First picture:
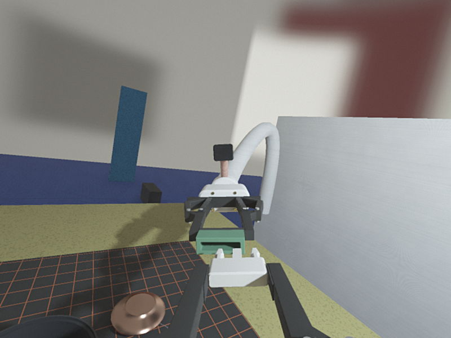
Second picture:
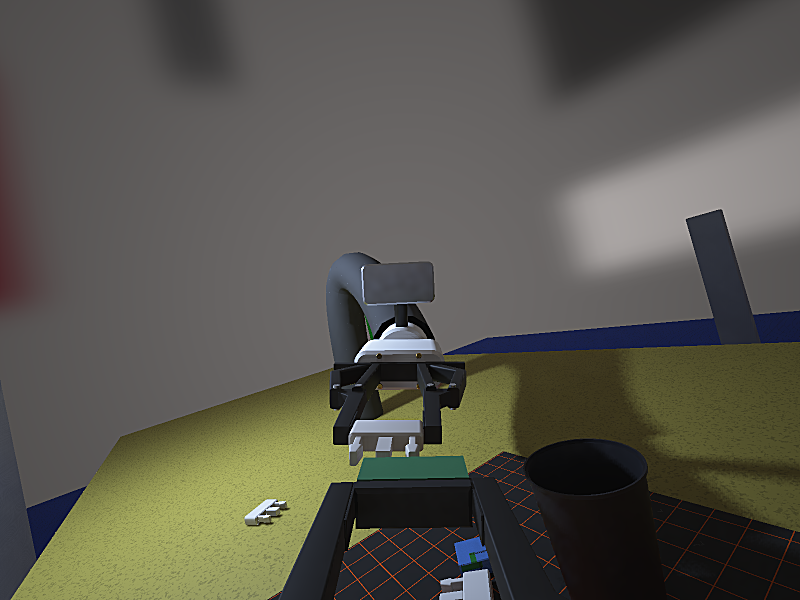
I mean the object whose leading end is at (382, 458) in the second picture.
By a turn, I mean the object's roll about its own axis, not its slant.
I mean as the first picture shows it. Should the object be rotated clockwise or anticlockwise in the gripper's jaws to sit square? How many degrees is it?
0°
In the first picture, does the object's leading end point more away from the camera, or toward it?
Away
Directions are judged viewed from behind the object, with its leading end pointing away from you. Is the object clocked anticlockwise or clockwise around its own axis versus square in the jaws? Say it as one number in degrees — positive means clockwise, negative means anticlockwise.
0
